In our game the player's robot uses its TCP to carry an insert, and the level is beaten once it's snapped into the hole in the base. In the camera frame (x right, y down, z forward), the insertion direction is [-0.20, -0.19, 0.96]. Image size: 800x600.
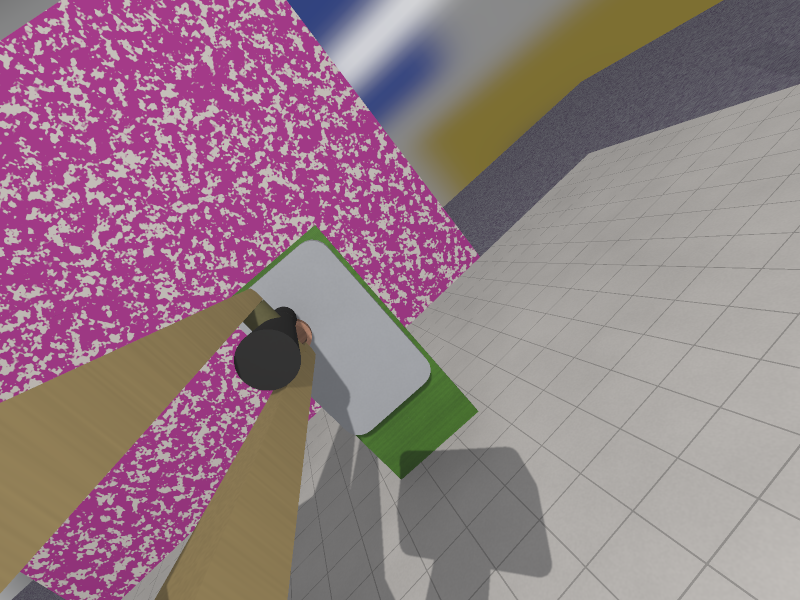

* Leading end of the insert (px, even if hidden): (283, 318)
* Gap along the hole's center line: 1 mm
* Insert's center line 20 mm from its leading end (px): (277, 334)
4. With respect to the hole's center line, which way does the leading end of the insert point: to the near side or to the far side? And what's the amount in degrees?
0°
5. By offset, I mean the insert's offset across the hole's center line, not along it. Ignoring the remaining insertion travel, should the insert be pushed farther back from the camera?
Yes.
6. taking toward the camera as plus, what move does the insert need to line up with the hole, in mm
-6 mm
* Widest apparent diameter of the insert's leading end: 25 px
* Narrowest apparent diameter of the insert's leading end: 23 px
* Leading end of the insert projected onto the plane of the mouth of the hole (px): (283, 318)
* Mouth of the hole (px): (294, 337)
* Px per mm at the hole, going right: 3.0
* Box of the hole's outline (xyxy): [280, 325, 307, 349]
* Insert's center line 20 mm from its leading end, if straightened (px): (278, 335)
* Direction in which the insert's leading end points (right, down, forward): [-0.19, -0.19, 0.96]
